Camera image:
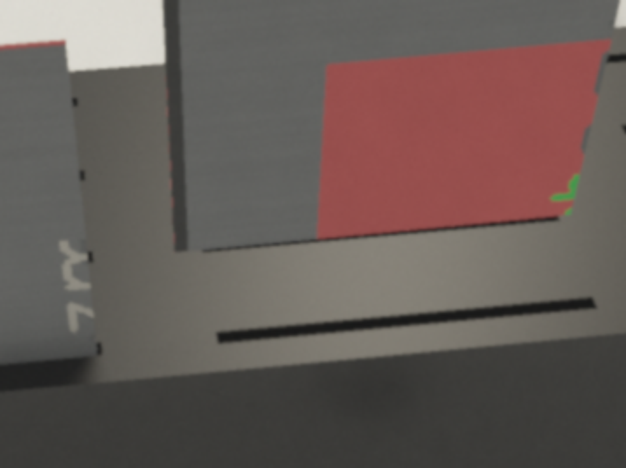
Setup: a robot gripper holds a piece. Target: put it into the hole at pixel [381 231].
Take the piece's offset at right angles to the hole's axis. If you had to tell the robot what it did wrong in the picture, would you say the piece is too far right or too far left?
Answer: I'd say it's too far left.

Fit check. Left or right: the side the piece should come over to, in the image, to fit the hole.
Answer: Right

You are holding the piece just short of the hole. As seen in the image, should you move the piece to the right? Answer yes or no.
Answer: Yes

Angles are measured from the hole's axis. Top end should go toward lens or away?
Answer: toward

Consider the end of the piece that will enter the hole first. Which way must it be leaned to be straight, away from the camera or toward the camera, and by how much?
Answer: Away from the camera, 2.3°

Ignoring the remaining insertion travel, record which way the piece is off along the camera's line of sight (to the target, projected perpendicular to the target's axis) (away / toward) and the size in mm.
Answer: Toward, 18.8 mm

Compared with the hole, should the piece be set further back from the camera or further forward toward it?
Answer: Further back

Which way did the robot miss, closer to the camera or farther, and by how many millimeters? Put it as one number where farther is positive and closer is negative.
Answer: -18.8 mm
